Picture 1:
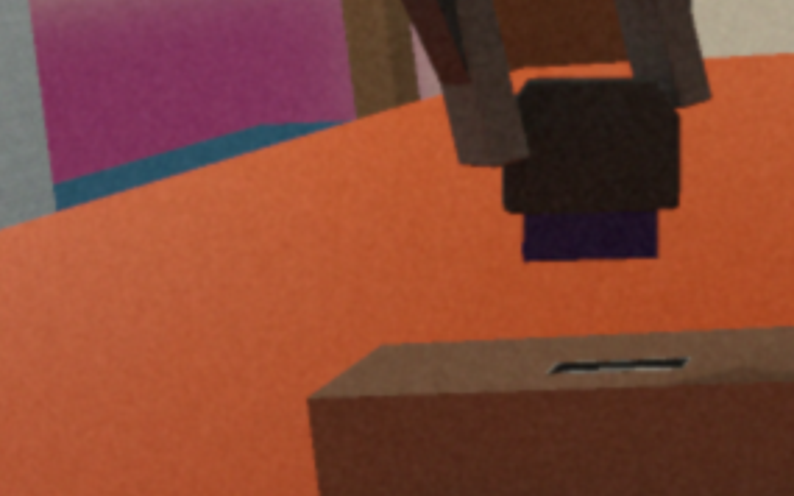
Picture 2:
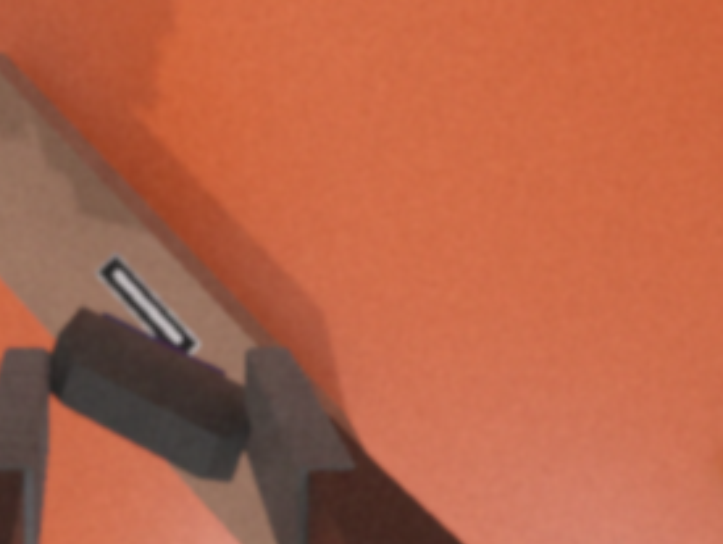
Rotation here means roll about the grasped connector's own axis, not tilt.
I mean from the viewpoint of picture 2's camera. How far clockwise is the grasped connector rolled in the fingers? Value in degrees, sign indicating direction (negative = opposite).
23

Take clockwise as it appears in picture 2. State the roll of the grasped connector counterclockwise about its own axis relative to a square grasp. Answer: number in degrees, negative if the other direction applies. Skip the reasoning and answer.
-23

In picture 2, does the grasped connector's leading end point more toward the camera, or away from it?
Away
